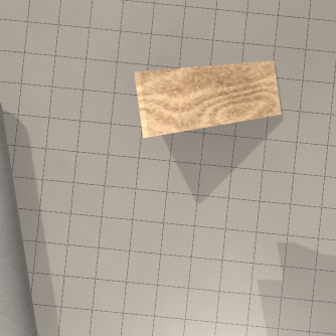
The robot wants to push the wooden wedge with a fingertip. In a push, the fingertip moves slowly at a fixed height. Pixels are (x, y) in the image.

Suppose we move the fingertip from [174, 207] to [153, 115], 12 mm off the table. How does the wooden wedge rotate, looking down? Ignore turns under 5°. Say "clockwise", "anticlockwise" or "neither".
clockwise
